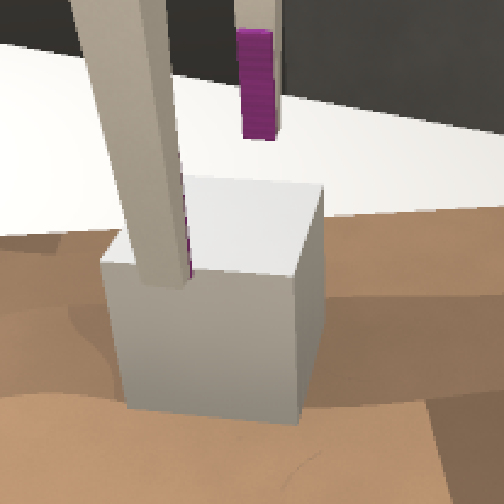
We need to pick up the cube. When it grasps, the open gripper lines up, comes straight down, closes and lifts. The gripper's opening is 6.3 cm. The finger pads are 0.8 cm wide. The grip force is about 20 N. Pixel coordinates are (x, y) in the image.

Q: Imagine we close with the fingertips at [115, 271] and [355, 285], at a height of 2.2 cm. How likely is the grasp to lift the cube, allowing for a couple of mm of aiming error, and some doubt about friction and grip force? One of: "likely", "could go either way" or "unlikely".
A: likely
